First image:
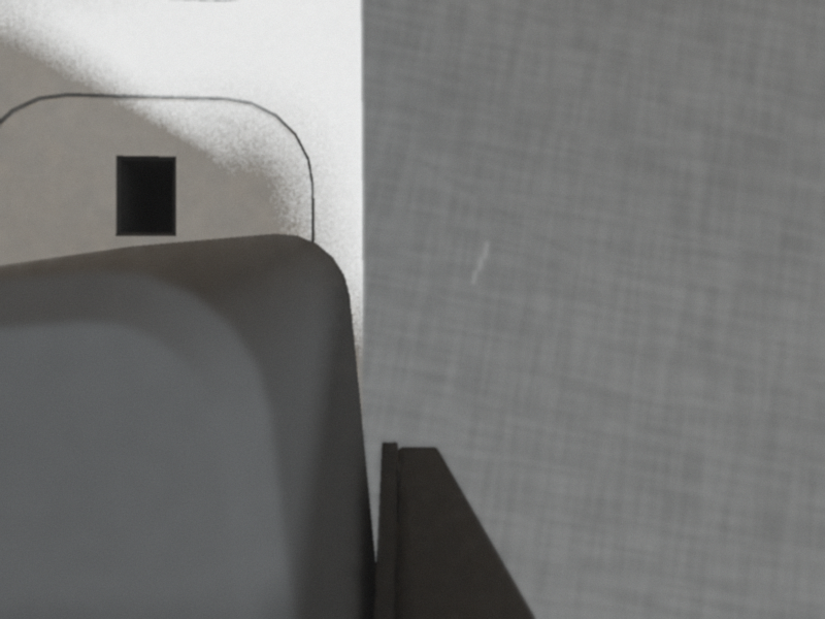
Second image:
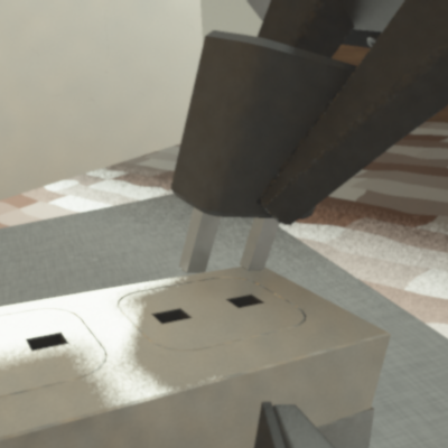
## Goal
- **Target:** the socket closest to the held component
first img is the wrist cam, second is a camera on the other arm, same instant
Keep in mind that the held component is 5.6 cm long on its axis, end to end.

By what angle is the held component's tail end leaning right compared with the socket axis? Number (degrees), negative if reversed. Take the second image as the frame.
11

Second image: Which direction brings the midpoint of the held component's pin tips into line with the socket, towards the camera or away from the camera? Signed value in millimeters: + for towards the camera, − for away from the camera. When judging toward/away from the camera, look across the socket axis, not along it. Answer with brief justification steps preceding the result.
The second image: leading end at [222, 269], socket at [209, 308]
The first image: leading end at [276, 422], socket at [145, 301]
Let g be the gap along the axis, d the offset away from the second image's camera, and s the offset to the right in the second image
s ≈ 2.6 mm
In the second image it looks 11.2 mm out along the axis: 0.9 g + 0.43 d = 11.2
In the first image it looks -14.7 mm out along the axis: 0.21 g - 0.9 d + 0.37 s = -14.7
Solving: g = 3.7 mm, d = 18.3 mm
Final answer: 18.3

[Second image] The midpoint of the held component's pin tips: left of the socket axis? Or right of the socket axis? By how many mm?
right, 2.6 mm

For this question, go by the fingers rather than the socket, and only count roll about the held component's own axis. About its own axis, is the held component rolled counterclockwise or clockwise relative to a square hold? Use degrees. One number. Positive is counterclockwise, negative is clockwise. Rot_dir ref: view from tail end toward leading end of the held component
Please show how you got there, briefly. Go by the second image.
Across its leading end, its midline runs from [182, 271] to [258, 268]
Square in the fingers, that would run from [180, 269] to [261, 269]
So it's rolled about 5° counterclockwise
Final answer: 5

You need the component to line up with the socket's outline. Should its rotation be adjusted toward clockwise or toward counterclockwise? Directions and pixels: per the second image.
It should be adjusted toward clockwise.
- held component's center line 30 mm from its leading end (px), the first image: [199, 545]
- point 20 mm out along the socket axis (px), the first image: [91, 290]
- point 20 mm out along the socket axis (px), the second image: [215, 232]
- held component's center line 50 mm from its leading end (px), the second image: [280, 77]
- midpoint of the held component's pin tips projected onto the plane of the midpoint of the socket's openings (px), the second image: [221, 282]
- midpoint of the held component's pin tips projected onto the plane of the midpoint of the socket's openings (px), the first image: [278, 418]

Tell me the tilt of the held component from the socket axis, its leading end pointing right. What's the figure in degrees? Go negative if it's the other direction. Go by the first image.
6
